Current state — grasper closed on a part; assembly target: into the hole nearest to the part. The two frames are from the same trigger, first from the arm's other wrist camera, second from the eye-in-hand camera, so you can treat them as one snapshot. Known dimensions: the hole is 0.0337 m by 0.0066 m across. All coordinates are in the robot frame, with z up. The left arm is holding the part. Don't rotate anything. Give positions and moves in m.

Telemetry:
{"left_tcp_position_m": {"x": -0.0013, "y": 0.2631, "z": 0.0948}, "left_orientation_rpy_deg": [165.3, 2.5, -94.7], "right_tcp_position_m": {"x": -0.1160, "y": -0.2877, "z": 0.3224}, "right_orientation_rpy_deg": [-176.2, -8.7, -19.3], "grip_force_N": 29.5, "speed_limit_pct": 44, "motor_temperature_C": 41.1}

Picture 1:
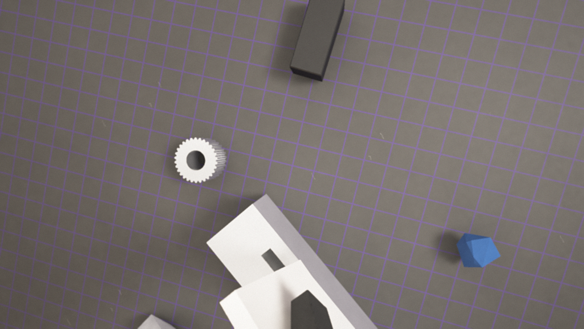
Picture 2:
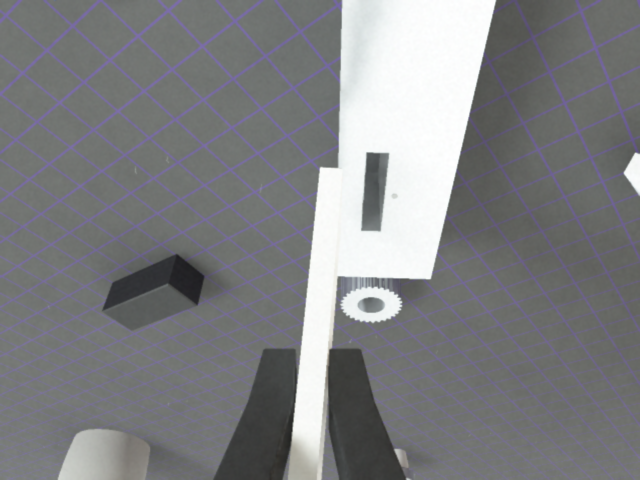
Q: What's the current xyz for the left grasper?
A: {"x": -0.0013, "y": 0.2631, "z": 0.0948}
